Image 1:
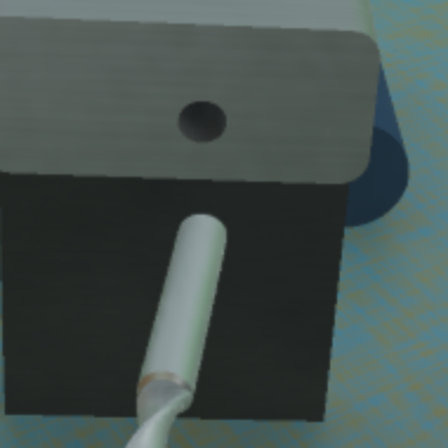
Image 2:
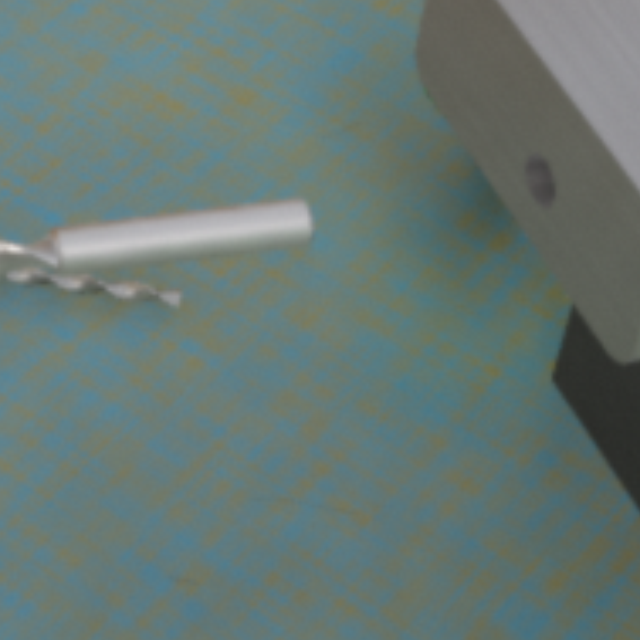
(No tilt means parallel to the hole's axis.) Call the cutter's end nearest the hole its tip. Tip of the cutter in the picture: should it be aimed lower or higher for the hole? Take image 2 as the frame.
higher
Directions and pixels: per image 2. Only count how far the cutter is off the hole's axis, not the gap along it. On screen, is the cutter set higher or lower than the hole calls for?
higher
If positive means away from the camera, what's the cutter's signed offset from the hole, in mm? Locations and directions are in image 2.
-2 mm
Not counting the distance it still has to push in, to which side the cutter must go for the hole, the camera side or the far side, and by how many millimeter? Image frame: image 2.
To the far side, 2 mm.
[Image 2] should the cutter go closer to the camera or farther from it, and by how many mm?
farther from the camera, 2 mm
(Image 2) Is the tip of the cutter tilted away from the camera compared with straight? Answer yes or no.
no
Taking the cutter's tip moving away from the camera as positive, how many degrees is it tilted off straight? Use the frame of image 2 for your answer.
-4°
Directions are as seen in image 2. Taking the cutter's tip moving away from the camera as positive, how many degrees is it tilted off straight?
-4°
